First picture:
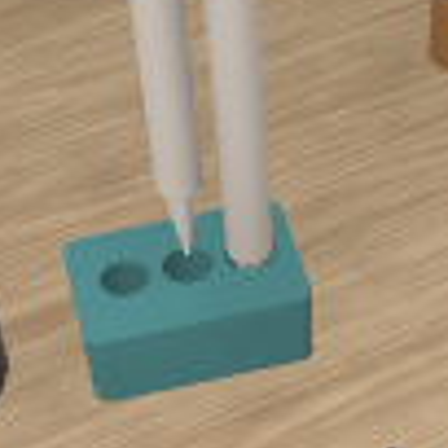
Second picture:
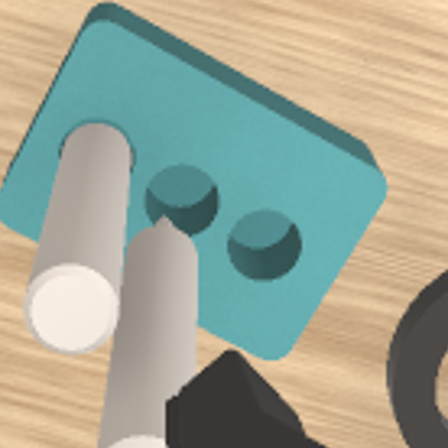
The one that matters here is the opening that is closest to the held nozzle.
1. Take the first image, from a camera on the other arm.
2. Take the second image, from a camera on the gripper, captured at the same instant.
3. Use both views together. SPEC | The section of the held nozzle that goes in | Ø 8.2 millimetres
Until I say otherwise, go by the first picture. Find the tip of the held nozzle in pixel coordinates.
(187, 252)
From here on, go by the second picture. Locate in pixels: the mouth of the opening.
(181, 201)
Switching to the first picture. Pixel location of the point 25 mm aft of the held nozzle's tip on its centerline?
(177, 166)
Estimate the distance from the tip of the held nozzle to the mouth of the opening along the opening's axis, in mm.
0.2
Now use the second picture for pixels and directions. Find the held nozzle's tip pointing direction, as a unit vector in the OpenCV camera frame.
[0.02, -0.42, 0.91]
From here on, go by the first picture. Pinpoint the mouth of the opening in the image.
(187, 265)
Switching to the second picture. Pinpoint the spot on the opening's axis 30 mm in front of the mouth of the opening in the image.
(183, 255)
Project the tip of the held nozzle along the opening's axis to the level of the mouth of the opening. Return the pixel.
(164, 220)
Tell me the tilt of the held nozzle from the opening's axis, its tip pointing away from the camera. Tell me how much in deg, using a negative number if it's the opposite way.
-1
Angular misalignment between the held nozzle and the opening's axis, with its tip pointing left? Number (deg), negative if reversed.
-1
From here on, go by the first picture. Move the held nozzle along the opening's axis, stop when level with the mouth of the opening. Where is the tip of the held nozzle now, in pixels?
(187, 252)
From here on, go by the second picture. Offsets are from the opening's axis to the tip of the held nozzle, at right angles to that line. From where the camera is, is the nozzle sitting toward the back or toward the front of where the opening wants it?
back
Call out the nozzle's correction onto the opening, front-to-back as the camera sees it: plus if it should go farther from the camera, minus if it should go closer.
-3.3 mm
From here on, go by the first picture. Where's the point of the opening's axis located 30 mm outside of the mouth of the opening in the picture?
(174, 164)
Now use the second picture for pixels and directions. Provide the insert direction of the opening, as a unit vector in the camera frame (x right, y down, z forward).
[0.00, -0.40, 0.92]
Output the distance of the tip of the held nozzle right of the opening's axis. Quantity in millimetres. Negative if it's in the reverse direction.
-2.9
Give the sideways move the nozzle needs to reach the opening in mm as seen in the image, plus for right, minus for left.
+2.9 mm
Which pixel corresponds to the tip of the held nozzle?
(164, 221)
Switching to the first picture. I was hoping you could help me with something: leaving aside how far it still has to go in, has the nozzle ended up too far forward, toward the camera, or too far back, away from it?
back
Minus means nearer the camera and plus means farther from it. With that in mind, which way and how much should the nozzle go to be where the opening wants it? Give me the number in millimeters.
-4.4 mm
